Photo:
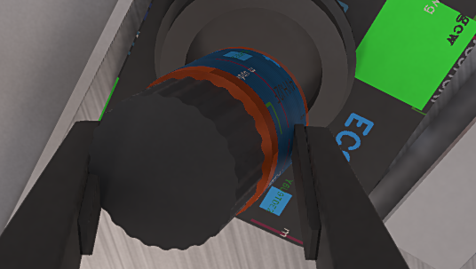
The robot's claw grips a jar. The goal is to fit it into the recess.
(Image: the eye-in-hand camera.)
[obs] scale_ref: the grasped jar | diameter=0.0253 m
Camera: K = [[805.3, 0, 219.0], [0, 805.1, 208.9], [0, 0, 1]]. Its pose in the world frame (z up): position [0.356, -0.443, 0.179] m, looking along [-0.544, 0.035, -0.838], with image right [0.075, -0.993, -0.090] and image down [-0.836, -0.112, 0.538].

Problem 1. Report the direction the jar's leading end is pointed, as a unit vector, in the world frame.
[-0.16, -0.29, -0.94]

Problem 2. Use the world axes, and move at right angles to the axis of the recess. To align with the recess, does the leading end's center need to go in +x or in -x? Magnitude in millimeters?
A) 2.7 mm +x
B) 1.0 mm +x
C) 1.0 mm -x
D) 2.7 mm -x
C

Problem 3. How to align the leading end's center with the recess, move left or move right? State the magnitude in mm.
right, 0.4 mm

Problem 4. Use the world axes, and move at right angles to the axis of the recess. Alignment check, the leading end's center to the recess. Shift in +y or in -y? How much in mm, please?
-y, 0.3 mm

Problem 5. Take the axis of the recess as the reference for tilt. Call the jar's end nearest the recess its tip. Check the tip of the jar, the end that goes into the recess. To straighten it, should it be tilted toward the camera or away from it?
Toward the camera

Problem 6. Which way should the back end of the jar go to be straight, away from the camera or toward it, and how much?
Away from the camera, 9 degrees.

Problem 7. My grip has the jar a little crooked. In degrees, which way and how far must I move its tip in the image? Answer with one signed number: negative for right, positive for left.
17°

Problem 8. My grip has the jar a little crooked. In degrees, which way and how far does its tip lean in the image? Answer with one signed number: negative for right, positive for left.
-17°

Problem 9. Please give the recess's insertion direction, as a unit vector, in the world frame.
[0.00, 0.00, -1.00]

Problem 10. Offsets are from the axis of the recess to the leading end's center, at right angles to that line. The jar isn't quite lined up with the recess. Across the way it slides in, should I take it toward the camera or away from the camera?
away

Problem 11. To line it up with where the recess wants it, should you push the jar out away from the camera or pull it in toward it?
Push out

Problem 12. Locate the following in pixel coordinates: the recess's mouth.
[252, 74]

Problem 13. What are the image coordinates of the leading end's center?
[245, 113]

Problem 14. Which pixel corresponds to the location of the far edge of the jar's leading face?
[235, 165]

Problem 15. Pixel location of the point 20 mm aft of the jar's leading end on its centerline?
[205, 142]

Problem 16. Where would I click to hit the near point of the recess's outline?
[262, 8]

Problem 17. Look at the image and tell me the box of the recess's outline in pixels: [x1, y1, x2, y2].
[184, 7, 321, 136]

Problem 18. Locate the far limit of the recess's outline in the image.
[244, 135]

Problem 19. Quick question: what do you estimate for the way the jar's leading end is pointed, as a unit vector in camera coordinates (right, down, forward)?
[0.36, -0.34, 0.87]

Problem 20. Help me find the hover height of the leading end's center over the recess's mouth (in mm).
20.4 mm

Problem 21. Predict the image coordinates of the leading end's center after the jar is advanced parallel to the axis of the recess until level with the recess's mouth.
[251, 70]
